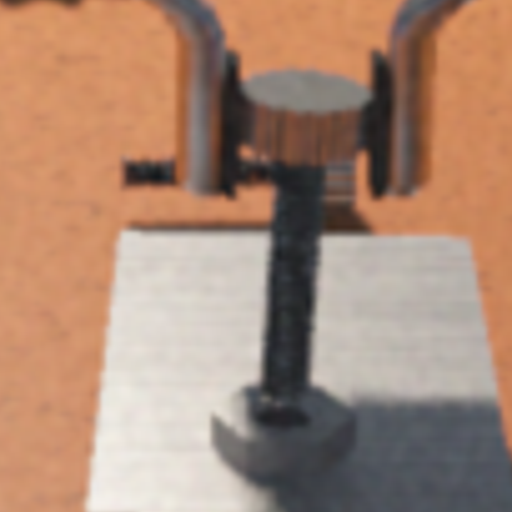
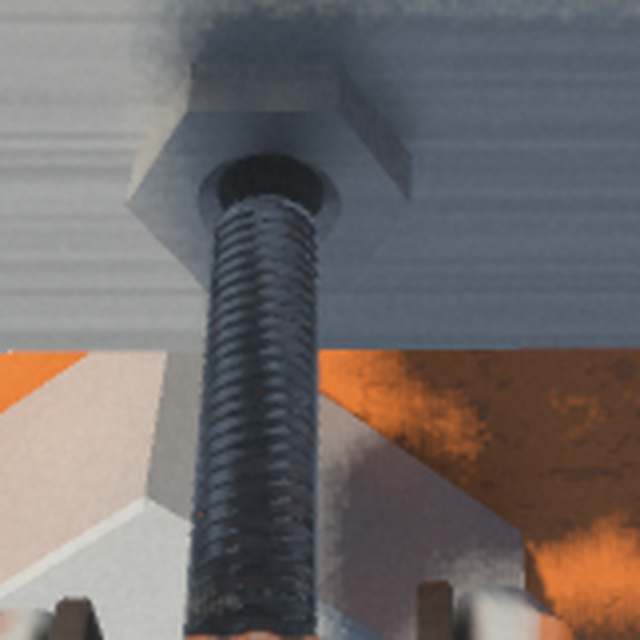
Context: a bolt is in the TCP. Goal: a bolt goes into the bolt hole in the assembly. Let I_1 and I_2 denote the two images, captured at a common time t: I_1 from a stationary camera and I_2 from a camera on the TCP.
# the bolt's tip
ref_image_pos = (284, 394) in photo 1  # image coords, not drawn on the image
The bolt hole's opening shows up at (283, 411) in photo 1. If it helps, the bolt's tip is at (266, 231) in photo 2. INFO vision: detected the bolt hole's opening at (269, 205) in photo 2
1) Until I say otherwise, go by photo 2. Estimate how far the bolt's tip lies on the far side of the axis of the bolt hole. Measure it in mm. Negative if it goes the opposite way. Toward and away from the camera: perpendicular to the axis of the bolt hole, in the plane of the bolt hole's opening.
0.0
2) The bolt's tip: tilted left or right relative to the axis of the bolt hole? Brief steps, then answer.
Tip at (266, 231)
20 mm back along its center line: (255, 527)
If it were straight, that would be at (235, 528)
The difference has a component of 19.6 px right
At about 21.67 px/mm, that's 19.6 / 21.67 = 0.9 mm
Its rear end leans asin(0.9 / 20) = 3° that way, so its tip points left
=> Left
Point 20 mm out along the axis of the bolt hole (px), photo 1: (287, 245)
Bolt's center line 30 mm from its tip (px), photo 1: (302, 141)
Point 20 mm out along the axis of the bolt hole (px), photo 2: (239, 491)
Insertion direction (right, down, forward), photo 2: [-0.05, -0.64, 0.77]
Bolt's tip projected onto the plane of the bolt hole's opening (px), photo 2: (269, 205)
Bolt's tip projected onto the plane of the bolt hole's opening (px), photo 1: (283, 411)
